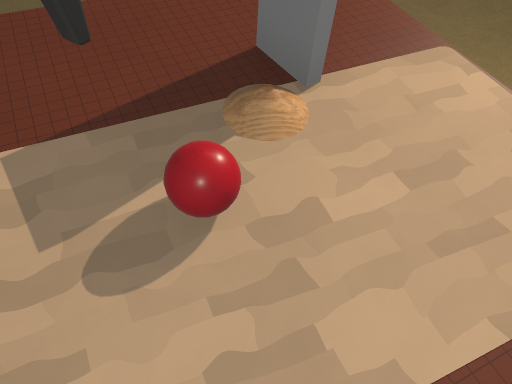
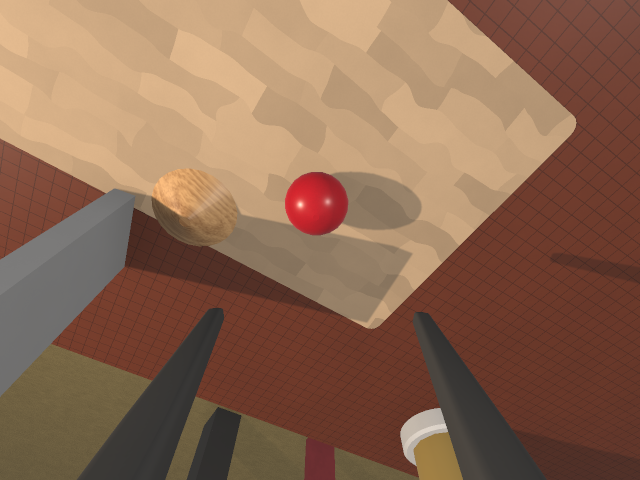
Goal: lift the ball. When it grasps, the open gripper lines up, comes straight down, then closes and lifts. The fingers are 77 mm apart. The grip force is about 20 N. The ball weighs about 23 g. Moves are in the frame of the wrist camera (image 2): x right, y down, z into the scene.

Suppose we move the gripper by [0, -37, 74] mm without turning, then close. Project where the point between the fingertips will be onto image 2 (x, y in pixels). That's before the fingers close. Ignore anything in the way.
[319, 229]

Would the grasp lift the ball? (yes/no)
no
